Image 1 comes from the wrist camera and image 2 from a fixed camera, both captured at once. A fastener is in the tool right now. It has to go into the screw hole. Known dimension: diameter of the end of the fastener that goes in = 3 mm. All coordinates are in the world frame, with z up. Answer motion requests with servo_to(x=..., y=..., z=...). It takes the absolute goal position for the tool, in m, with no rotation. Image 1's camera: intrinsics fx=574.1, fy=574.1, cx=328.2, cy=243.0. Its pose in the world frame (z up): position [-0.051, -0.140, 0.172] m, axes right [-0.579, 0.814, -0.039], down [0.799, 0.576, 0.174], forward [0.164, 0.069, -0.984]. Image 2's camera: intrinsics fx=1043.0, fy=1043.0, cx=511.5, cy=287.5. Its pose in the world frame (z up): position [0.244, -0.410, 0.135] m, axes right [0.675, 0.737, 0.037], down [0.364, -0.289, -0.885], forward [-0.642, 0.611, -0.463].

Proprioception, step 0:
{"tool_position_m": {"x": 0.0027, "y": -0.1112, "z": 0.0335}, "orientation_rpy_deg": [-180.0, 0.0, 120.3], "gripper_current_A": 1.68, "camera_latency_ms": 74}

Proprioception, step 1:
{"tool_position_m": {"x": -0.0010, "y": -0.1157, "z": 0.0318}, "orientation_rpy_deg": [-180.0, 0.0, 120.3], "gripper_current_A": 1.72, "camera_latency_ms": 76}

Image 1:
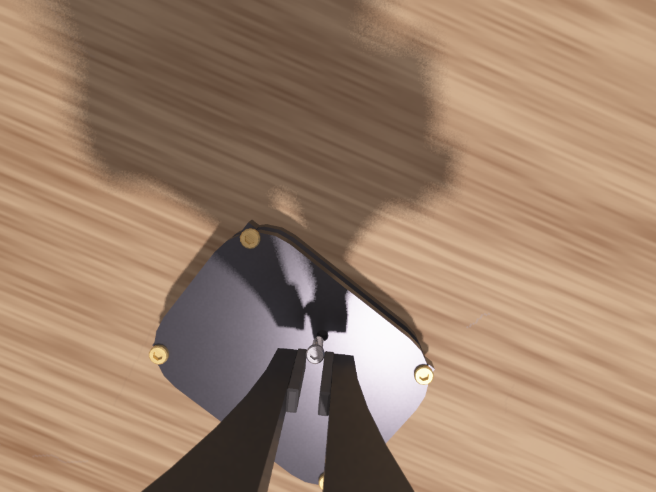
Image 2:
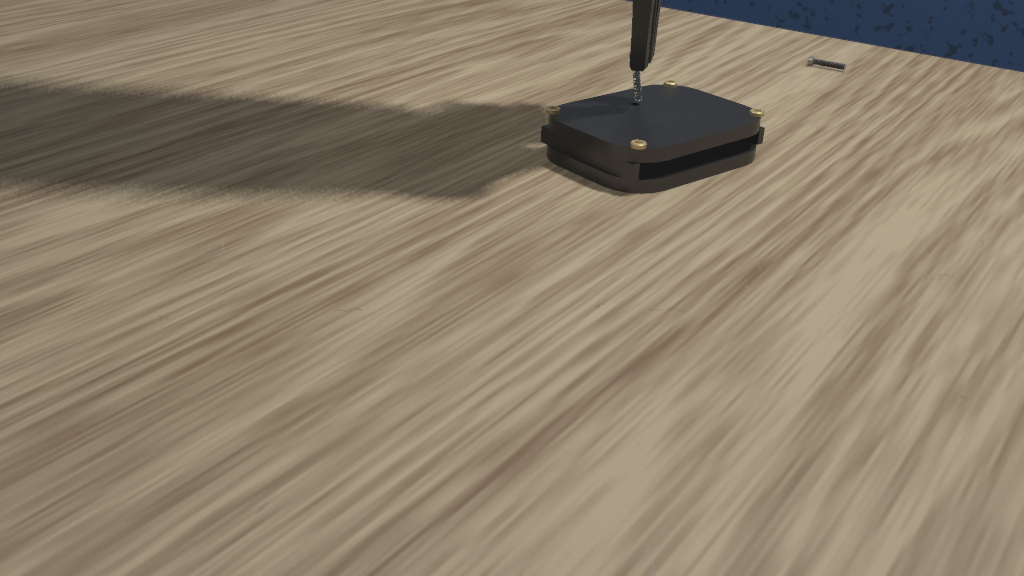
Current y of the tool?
-0.1157

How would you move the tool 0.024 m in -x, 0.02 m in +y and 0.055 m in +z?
servo_to(x=-0.0250, y=-0.0957, z=0.0868)

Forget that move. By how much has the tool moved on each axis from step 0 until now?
{"x": -0.0037, "y": -0.0045, "z": -0.0017}
